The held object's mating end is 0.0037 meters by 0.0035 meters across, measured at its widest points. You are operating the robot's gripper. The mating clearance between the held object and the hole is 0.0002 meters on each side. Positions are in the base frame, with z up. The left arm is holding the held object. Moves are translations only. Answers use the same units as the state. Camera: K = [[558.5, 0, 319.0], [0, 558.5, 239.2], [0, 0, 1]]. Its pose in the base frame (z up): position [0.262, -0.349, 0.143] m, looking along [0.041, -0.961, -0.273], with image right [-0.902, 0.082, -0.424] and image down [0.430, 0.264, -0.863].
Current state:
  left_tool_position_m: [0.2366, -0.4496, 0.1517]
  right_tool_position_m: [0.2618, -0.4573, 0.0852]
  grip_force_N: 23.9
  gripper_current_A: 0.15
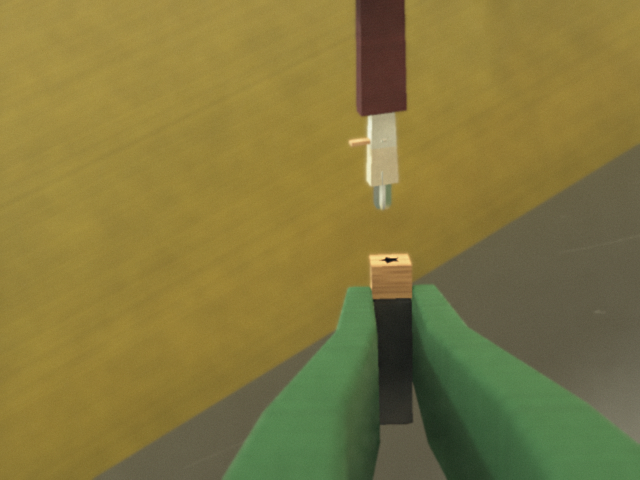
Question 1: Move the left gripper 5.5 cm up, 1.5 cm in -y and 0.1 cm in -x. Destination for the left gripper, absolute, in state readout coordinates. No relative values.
[0.2356, -0.4646, 0.2067]
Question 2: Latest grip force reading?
23.9 N
